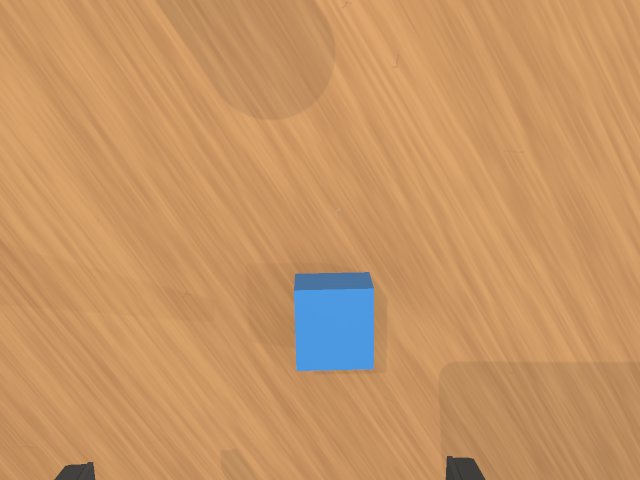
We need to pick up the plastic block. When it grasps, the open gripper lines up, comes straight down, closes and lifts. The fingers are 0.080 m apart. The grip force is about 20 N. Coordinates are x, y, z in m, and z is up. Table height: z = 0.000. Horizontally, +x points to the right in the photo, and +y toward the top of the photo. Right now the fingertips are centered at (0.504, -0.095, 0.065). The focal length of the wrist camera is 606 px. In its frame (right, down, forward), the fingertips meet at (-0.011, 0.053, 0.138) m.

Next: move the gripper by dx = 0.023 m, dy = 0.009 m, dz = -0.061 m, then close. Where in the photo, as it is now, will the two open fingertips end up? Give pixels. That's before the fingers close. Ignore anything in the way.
(228, 328) and (477, 325)

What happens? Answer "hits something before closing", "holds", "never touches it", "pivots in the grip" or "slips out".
holds

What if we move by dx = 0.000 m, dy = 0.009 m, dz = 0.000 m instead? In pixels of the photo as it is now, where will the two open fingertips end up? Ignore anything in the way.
(91, 440) and (448, 434)
